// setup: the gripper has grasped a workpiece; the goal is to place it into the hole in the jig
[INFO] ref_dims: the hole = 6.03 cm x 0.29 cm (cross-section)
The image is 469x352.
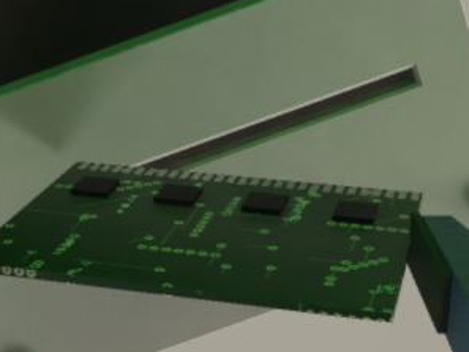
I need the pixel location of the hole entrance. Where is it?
(254, 133)

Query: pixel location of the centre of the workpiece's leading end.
(243, 180)

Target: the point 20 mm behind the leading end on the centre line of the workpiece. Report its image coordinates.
(214, 221)

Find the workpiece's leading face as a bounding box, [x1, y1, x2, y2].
[82, 161, 416, 201]

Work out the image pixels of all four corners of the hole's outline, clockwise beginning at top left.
(91, 183), (413, 67), (417, 83), (97, 198)

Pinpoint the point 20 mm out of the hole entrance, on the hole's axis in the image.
(272, 155)

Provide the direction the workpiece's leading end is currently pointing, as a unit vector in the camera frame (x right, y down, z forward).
[0.29, -0.31, 0.91]

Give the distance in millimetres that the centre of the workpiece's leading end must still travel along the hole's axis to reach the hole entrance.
Can't tell exactly from nearly end-on: about 0 to 19 mm. A look from the side would settle it.

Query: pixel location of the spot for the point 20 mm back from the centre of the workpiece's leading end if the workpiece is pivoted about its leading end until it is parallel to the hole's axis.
(260, 208)

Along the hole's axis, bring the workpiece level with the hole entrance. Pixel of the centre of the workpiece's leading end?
(234, 166)

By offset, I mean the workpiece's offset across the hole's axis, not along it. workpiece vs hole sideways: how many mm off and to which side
3.5 mm, left

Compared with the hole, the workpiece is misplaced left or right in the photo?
Left

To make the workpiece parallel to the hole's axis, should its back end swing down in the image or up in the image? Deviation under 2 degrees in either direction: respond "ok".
Up

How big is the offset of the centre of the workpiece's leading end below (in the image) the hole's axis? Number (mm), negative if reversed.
5.9

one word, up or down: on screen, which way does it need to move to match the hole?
up

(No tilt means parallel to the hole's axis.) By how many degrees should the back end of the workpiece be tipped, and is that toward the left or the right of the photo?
20°, toward the right.

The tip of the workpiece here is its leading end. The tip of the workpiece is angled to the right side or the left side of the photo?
It is angled to the right side.

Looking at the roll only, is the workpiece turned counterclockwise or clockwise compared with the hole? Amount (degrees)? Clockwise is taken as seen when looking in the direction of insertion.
20 degrees clockwise

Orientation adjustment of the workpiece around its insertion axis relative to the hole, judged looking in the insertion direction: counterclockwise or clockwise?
counterclockwise
